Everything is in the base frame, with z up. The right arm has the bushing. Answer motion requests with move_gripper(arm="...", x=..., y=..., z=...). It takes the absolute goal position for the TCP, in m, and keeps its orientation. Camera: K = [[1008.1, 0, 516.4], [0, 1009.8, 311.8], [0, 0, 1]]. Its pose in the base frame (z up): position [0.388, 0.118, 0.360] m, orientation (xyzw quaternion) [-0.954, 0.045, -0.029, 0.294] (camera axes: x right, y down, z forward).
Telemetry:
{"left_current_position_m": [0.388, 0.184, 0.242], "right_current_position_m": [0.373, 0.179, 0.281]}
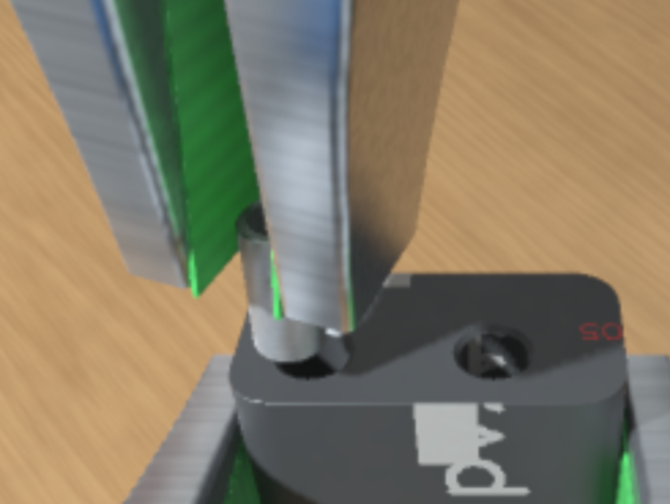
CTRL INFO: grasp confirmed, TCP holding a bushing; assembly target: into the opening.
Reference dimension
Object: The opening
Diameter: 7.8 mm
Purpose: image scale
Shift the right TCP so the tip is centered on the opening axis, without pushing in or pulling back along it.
move_gripper(arm="right", x=0.374, y=0.183, z=0.280)

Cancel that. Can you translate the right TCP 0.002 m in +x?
move_gripper(arm="right", x=0.375, y=0.179, z=0.281)
